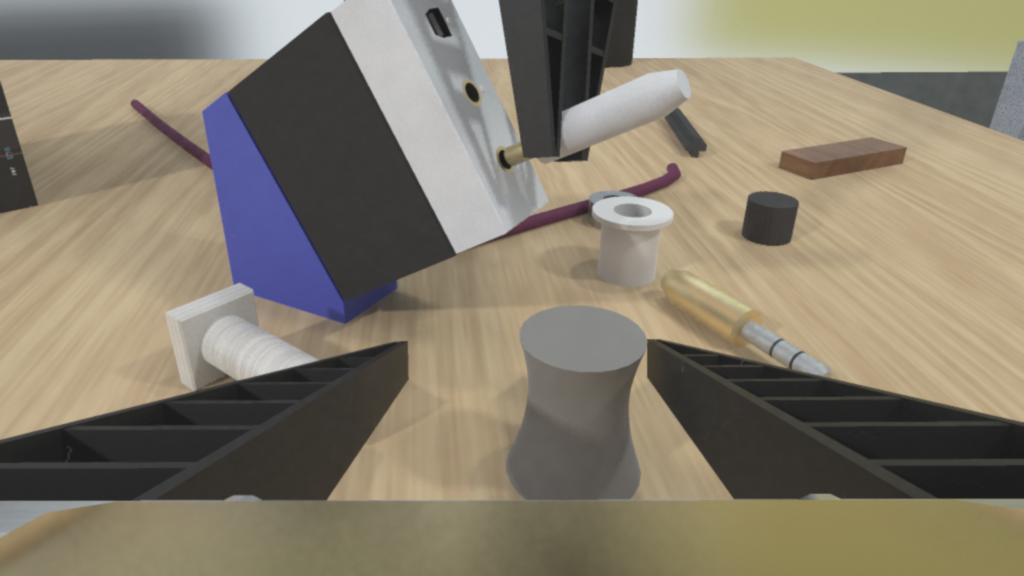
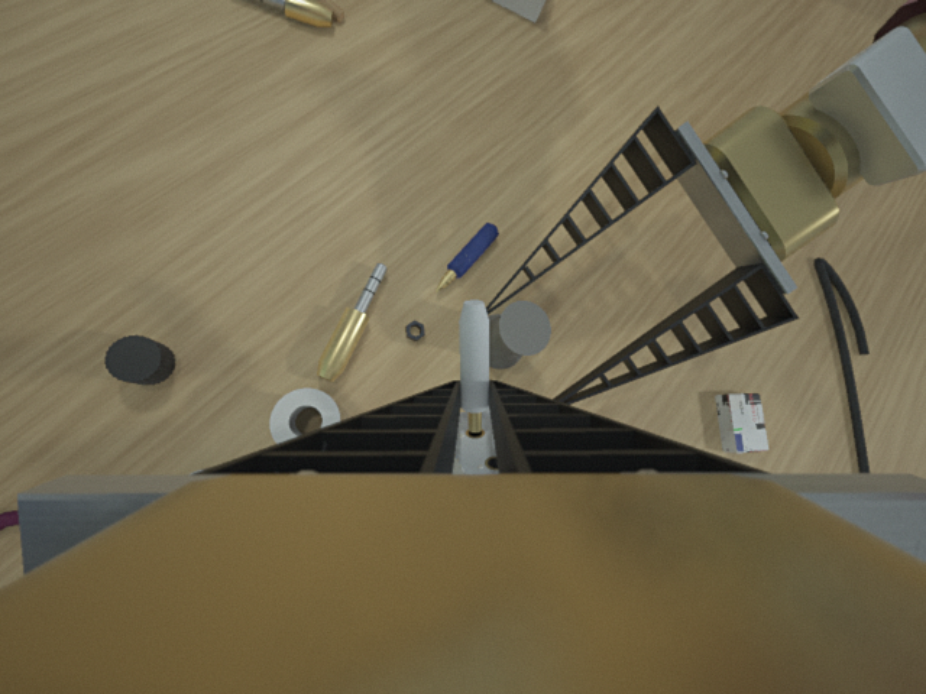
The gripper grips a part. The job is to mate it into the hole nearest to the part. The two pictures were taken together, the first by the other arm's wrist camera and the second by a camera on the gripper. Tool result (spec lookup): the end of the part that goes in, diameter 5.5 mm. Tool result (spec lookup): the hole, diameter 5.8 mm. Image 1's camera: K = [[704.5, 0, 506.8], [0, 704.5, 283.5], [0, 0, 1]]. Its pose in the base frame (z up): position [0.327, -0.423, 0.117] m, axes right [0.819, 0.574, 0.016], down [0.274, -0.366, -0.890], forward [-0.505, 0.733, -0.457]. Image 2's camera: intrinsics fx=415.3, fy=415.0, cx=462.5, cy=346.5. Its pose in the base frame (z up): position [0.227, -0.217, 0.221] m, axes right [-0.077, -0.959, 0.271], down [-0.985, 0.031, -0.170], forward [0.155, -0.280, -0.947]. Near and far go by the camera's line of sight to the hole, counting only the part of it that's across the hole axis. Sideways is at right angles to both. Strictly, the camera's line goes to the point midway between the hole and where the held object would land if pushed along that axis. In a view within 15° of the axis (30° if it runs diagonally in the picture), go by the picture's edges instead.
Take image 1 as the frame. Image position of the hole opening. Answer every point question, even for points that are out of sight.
(505, 159)
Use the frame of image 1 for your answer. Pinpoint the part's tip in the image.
(508, 157)
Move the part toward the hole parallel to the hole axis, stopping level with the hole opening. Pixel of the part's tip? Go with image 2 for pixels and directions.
(475, 433)
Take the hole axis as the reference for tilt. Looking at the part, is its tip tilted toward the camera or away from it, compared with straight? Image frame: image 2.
toward
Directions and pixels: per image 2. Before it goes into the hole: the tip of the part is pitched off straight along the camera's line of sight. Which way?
Toward the lens
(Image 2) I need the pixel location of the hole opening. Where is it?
(475, 432)
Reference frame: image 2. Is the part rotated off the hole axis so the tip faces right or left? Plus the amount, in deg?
Left, 1 degree
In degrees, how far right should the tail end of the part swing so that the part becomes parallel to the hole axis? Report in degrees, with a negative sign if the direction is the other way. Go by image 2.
-1
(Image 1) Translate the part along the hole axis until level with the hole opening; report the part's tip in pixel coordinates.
(505, 159)
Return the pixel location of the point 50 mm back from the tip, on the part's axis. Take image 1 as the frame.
(673, 88)
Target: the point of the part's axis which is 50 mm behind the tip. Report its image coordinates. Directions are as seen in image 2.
(473, 309)
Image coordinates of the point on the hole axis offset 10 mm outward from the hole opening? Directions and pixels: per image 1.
(533, 145)
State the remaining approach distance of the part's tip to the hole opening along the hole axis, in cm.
0.12 cm
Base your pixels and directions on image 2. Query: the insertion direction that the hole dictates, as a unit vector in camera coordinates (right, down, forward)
[0.03, 0.92, 0.39]
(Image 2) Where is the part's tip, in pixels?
(475, 430)
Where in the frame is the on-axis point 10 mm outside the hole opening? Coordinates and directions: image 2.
(474, 411)
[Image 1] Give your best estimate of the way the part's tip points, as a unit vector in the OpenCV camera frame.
[-0.77, 0.22, 0.60]
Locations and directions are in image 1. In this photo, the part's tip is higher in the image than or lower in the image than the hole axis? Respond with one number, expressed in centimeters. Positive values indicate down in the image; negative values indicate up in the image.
-0.01
